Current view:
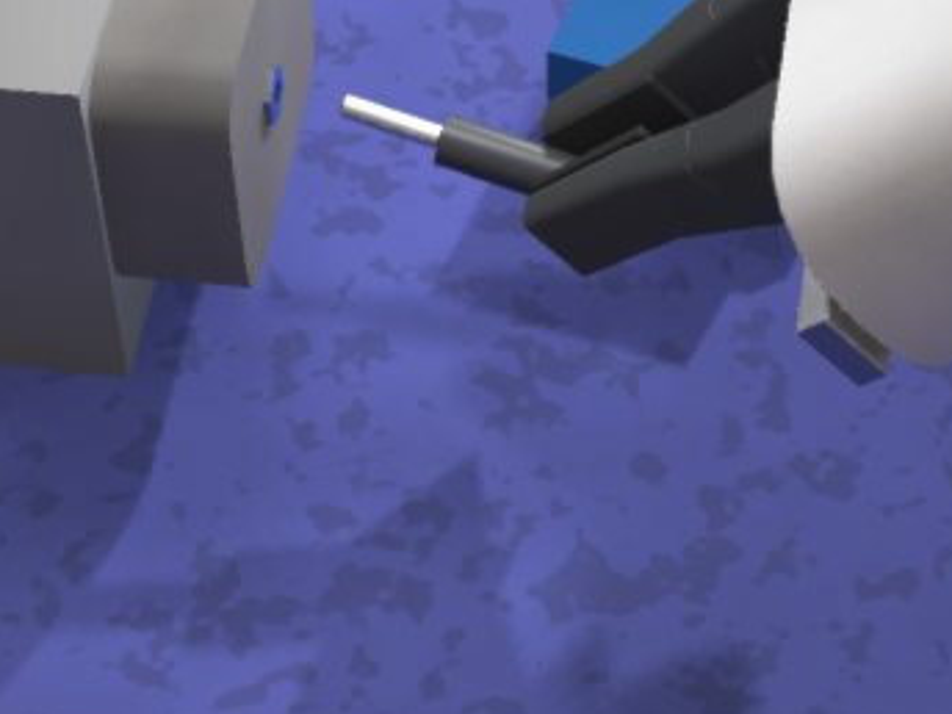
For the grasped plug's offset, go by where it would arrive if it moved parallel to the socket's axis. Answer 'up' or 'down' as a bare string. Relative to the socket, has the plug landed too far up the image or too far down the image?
down
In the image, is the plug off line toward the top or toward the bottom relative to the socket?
Toward the bottom
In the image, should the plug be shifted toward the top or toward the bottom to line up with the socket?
Toward the top
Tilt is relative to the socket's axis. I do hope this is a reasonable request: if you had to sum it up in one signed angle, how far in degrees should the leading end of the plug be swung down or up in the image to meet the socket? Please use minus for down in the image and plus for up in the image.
-13.7°
